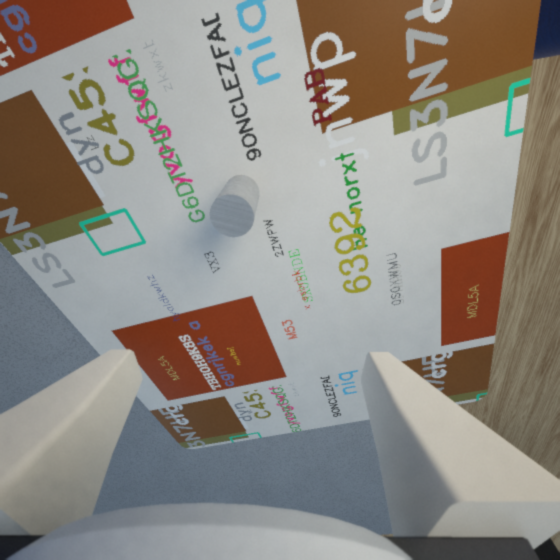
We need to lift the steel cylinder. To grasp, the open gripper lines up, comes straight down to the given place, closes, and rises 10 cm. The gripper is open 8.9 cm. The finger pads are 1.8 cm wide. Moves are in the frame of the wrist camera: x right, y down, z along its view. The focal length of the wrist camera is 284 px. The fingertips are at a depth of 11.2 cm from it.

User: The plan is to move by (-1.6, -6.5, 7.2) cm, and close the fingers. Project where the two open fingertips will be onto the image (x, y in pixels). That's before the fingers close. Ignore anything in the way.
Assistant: (168, 230) and (306, 231)

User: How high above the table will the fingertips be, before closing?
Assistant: 5.0 cm

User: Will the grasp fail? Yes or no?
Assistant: No
